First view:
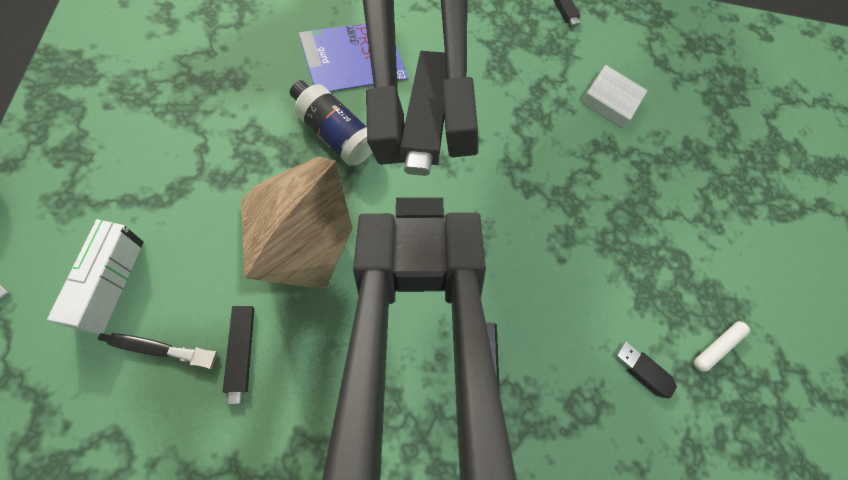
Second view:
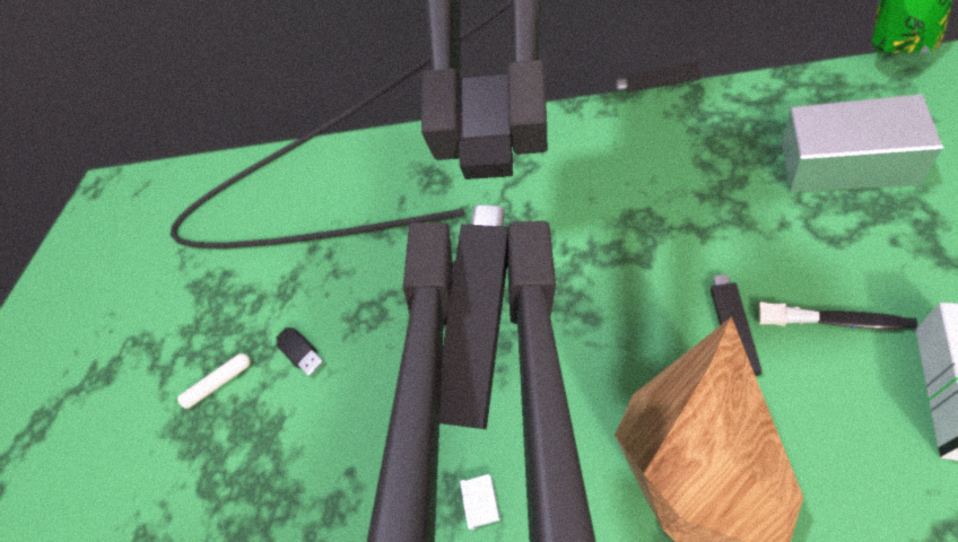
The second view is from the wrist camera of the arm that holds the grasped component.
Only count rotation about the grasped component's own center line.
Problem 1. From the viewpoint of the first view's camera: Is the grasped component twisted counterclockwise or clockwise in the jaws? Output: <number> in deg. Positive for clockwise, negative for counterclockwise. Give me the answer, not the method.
7
